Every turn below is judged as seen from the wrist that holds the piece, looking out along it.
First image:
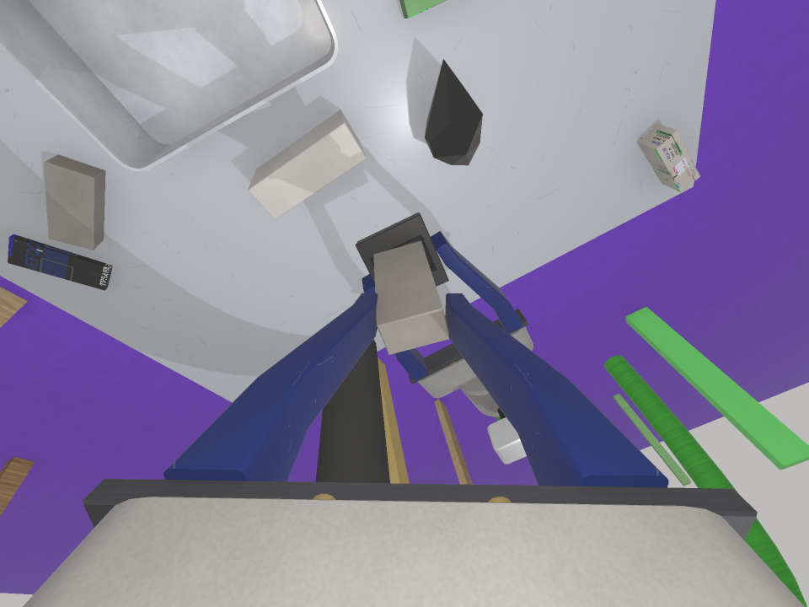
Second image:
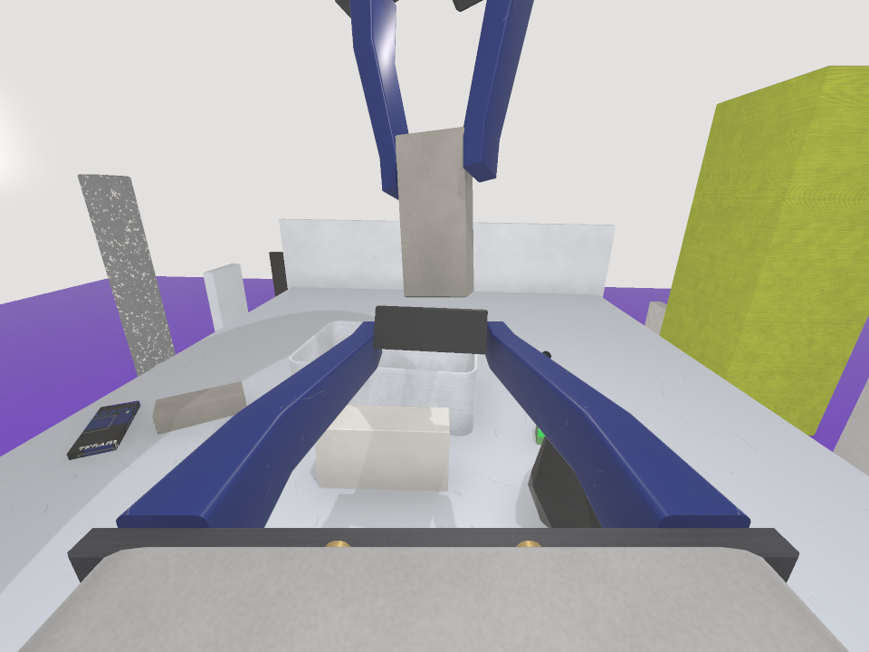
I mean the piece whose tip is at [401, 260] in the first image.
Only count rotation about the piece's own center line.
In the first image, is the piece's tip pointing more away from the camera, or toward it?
away
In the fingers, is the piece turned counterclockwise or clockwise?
counterclockwise
